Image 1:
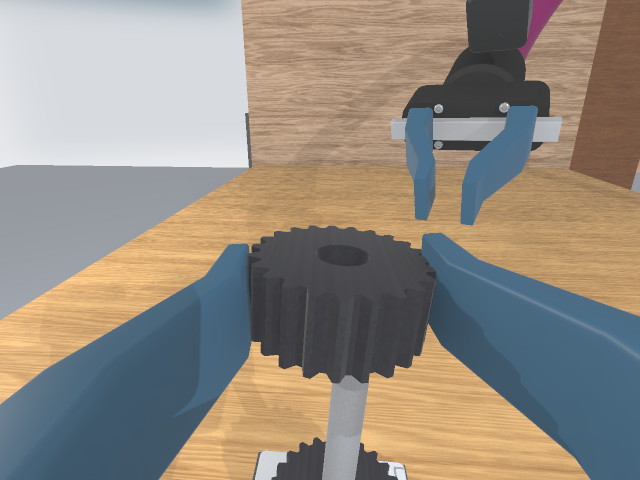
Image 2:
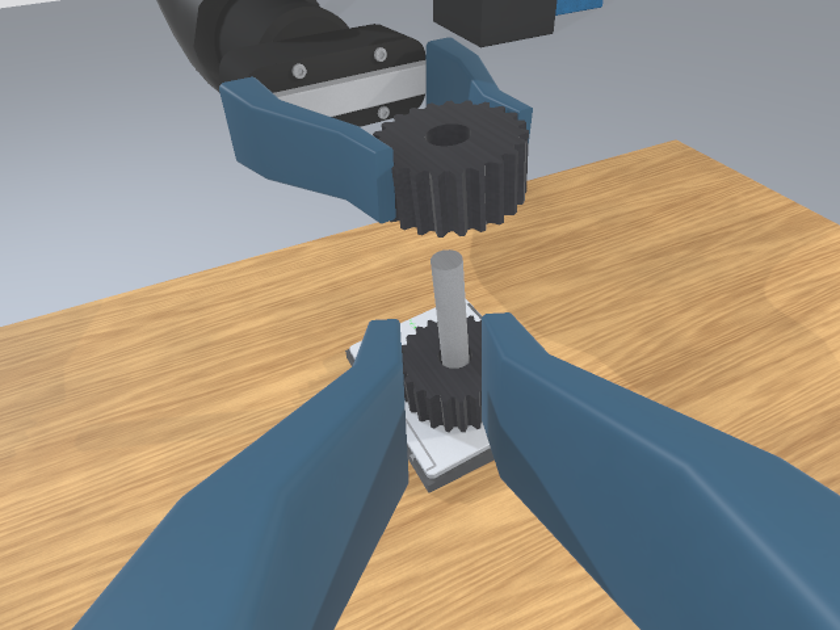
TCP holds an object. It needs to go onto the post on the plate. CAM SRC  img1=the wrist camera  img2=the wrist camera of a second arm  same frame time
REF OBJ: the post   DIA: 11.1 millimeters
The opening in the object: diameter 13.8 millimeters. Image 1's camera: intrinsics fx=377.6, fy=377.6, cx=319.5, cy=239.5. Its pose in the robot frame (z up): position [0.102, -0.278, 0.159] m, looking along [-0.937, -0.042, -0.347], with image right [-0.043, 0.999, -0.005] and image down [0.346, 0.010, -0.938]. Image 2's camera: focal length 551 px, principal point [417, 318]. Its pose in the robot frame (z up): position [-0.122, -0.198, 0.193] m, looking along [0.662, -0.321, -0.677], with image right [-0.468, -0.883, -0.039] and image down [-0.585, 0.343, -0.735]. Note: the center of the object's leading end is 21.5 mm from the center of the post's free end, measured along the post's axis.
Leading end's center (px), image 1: [336, 322]
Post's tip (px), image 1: [350, 377]
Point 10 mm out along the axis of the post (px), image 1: [354, 350]
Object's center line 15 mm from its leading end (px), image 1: [341, 272]
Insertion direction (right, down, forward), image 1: [-0.07, 0.93, 0.35]
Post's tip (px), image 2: [446, 259]
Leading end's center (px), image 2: [452, 193]
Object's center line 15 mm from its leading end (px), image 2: [449, 150]
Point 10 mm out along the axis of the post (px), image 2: [444, 235]
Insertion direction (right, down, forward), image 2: [0.11, 0.71, 0.70]
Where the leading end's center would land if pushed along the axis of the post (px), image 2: [456, 246]
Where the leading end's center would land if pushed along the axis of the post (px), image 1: [329, 386]

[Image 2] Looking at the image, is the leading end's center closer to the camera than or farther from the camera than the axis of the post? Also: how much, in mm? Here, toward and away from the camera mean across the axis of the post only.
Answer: 6.8 mm farther

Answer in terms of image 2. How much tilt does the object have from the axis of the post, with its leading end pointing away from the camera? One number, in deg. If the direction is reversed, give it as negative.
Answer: 0
